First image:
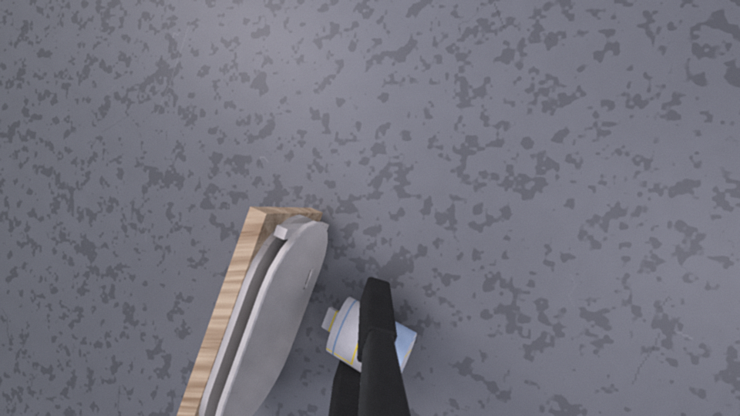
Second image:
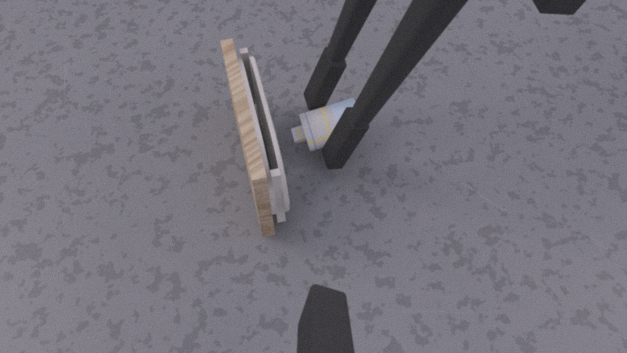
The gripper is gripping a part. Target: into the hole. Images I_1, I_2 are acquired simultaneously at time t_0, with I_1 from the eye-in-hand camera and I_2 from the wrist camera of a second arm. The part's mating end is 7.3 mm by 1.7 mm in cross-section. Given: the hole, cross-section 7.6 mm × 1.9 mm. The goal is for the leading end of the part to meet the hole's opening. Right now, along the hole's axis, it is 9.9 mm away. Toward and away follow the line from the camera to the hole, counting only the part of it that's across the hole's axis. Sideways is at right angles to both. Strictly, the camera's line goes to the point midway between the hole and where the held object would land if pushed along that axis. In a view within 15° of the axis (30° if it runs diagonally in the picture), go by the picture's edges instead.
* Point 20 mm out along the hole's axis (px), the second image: [310, 111]
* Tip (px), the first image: [326, 316]
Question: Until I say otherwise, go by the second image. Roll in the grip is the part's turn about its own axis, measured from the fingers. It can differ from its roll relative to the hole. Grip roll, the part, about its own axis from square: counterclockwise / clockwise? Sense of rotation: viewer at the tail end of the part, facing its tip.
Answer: Clockwise
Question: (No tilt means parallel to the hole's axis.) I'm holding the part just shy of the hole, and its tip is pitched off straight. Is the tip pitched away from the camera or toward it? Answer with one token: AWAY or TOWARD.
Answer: AWAY
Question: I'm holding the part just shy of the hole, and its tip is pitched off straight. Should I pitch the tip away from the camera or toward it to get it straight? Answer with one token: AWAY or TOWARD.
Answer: TOWARD
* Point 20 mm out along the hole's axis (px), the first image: [361, 304]
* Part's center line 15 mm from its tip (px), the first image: [363, 338]
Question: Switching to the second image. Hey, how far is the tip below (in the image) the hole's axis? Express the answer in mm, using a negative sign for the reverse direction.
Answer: 9.1
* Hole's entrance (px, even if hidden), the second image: [265, 120]
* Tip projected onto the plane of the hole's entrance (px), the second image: [270, 140]
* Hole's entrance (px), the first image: [307, 279]
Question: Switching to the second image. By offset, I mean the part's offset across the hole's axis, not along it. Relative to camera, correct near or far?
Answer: Far
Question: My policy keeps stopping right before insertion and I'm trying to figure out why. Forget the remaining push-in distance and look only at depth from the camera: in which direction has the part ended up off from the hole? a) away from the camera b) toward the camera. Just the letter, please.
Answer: b
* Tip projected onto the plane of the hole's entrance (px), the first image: [301, 304]
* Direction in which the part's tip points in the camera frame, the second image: [-0.96, 0.29, 0.01]
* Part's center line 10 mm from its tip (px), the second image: [315, 129]
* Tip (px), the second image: [293, 136]
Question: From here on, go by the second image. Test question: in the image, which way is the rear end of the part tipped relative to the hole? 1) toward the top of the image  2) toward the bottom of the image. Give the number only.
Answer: 1
